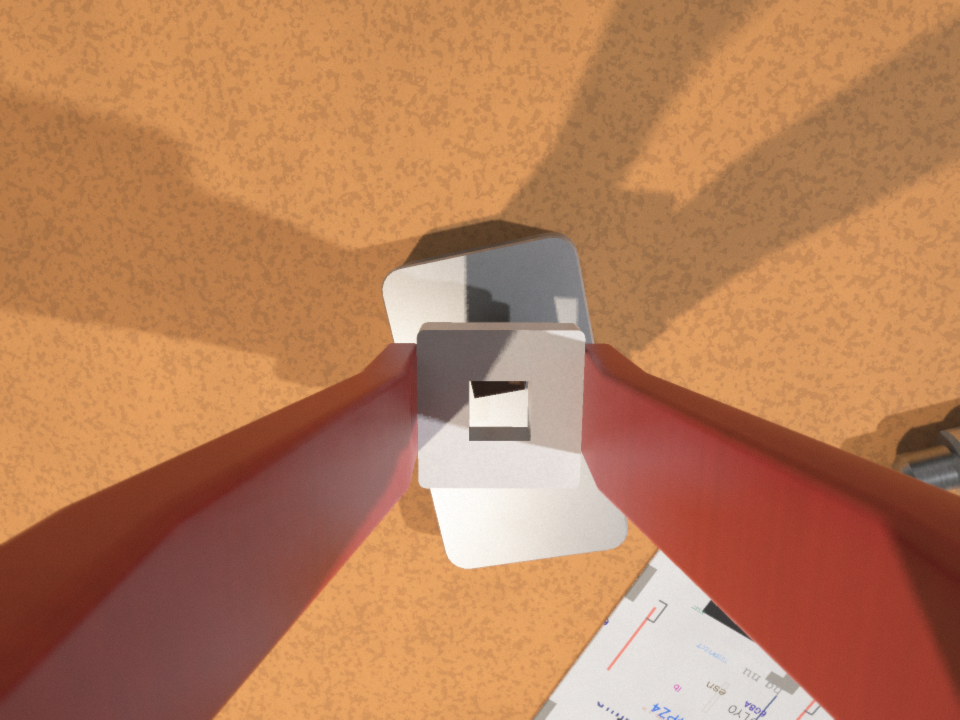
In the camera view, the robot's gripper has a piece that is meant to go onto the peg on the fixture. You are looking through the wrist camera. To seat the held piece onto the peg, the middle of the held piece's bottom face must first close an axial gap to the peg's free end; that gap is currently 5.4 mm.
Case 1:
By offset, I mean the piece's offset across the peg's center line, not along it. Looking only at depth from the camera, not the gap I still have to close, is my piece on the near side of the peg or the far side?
It's on the far side.

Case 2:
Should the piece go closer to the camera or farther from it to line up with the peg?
Closer

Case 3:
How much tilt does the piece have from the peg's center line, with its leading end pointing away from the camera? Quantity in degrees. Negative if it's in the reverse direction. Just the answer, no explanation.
2.9

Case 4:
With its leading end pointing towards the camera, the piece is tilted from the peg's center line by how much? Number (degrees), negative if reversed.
-2.9

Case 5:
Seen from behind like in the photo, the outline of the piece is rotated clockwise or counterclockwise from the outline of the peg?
clockwise

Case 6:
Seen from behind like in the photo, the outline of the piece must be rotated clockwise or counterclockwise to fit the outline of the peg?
counterclockwise

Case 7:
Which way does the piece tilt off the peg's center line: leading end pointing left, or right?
Left
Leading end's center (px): (498,398)
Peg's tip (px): (493,370)
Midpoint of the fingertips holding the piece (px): (499,395)
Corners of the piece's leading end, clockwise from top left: (420,321), (578,322), (573,471), (422,471)
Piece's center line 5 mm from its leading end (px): (499,405)
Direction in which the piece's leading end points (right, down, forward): [-0.01, -0.22, 0.98]
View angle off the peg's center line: 15.3°
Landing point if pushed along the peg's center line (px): (500,392)
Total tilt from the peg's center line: 6.8°
